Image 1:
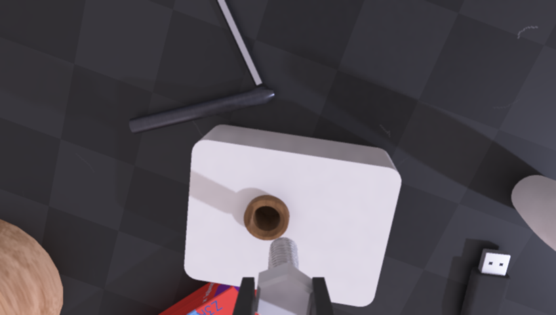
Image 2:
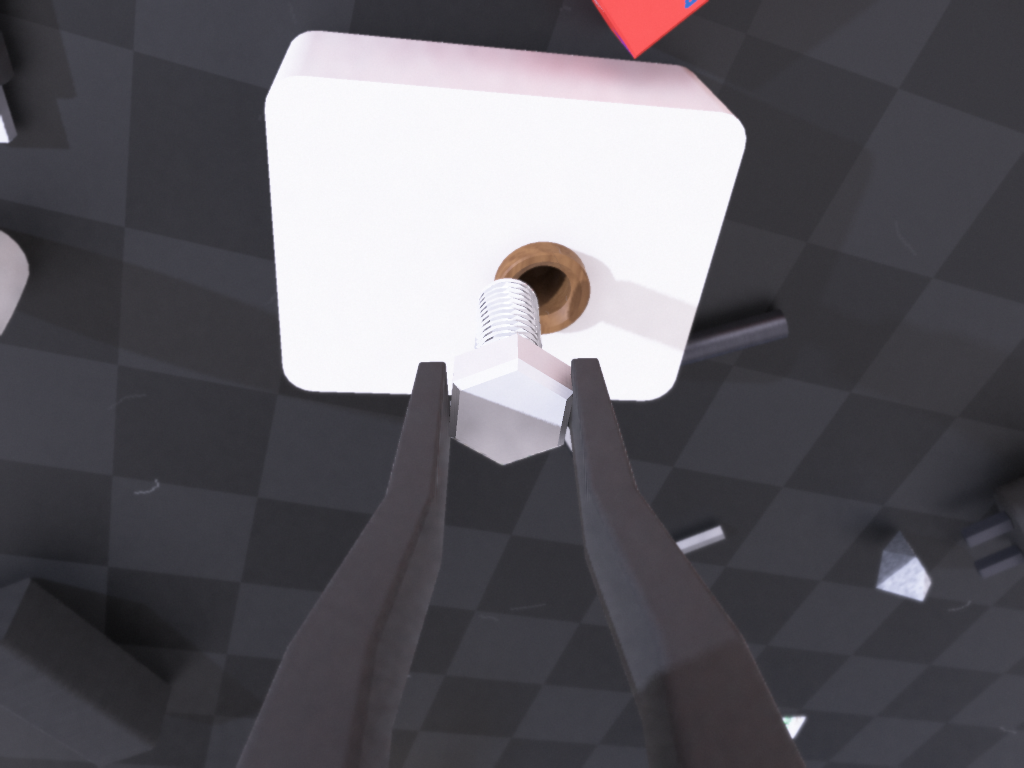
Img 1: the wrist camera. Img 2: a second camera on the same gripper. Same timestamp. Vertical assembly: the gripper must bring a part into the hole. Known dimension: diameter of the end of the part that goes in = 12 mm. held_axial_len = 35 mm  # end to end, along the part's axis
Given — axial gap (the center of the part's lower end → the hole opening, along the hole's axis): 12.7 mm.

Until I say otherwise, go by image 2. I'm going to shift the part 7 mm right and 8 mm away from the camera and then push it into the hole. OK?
No. Swing the part's rear end 5° right, pivoting on its tip. Then make that move, and push it straight in.

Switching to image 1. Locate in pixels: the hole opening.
(266, 220)

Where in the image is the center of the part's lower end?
(283, 249)

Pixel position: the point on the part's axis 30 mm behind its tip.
(283, 294)

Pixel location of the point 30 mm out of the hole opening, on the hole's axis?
(255, 255)

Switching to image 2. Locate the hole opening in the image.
(543, 296)

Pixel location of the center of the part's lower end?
(507, 304)

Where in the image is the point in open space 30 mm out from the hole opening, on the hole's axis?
(565, 382)

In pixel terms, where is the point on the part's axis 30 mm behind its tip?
(509, 399)

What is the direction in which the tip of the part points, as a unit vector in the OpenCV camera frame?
[-0.02, -0.59, 0.80]

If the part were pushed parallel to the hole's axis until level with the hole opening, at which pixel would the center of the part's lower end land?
(501, 271)

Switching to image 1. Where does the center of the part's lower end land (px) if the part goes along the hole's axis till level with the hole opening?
(285, 234)
